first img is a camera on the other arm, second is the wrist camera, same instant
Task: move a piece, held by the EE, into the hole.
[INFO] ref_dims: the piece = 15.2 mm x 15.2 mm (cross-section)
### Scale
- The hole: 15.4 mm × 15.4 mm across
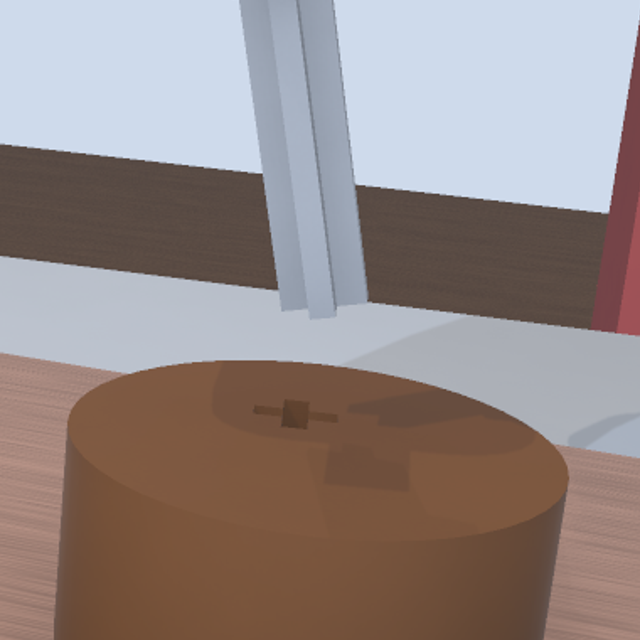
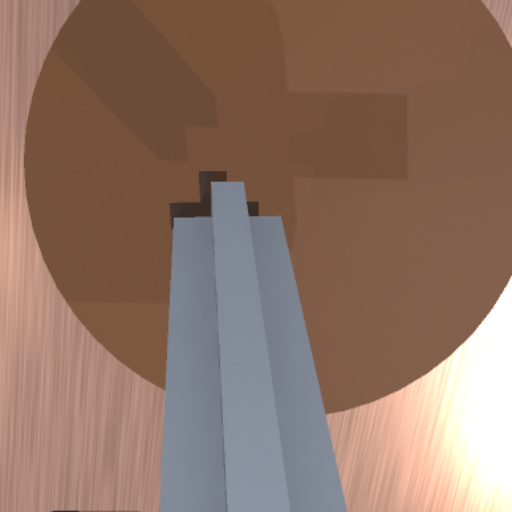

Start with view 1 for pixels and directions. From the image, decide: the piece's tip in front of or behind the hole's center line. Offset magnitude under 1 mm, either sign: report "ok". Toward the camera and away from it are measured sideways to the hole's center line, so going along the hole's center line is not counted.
In front
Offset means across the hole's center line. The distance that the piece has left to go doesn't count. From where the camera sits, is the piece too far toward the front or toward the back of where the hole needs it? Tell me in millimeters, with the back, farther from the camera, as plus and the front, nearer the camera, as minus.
-4 mm
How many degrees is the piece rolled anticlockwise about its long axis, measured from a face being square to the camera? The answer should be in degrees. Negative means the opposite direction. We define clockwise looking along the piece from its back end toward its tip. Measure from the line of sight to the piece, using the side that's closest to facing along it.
-6
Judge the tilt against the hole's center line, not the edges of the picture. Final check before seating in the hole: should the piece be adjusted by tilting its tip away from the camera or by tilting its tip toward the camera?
It should be adjusted by tilting its tip 6° toward the camera.
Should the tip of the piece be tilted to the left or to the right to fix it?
The tip should be tilted to the left.
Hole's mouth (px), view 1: x=295, y=414
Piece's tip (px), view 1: x=324, y=302
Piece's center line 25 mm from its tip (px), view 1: x=307, y=168
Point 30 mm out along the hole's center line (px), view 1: x=312, y=256
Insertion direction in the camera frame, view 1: [-0.08, 0.95, 0.29]
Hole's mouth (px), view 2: x=214, y=215
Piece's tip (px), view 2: x=227, y=230
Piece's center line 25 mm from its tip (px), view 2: x=236, y=328
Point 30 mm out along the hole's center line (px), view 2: x=196, y=266
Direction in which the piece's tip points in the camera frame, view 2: [-0.11, -0.54, 0.84]
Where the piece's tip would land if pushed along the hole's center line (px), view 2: x=236, y=198
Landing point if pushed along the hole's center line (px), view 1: x=311, y=422
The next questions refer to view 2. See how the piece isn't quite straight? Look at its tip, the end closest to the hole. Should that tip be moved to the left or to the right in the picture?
Right
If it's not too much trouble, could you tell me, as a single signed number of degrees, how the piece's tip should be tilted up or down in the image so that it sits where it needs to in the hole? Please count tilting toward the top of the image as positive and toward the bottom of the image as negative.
-13°
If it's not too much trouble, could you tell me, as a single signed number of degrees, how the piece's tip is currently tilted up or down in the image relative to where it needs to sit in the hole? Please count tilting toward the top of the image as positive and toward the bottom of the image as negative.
+13°
